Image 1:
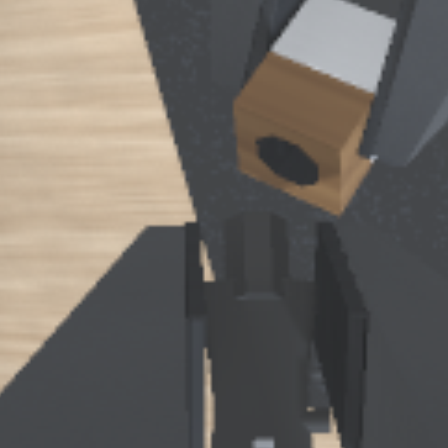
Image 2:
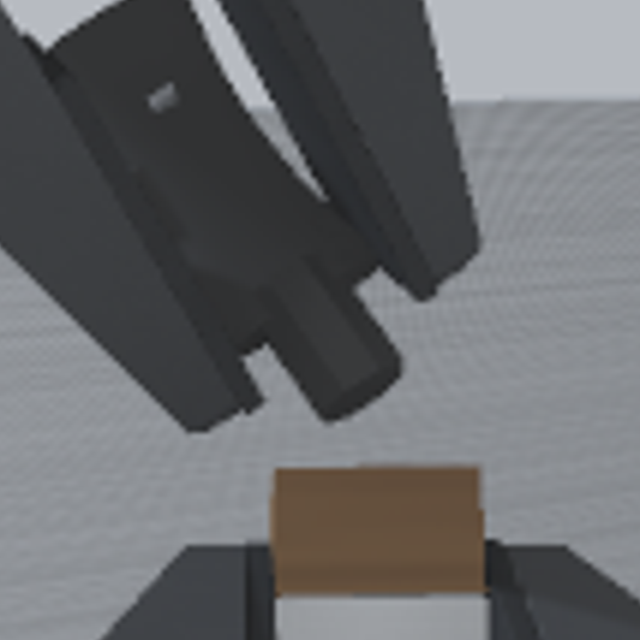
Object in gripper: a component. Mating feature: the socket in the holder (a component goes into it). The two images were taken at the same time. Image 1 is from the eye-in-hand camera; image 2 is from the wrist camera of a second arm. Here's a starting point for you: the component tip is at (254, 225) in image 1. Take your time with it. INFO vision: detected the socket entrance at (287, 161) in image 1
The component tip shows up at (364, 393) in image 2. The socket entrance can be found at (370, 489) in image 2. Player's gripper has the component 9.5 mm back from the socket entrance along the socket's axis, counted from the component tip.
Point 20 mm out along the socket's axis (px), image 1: (214, 271)
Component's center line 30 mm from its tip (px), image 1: (261, 431)
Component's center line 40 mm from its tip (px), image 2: (128, 58)
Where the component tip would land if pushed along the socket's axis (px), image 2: (367, 499)
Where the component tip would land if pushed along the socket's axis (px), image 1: (287, 175)

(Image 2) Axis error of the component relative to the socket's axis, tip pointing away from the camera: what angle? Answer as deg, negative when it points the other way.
-2

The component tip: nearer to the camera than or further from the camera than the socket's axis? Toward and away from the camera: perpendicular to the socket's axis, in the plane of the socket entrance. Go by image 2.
Further

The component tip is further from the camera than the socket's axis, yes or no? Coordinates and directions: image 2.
Yes

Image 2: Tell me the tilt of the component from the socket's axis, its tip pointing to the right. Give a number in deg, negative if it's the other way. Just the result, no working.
32
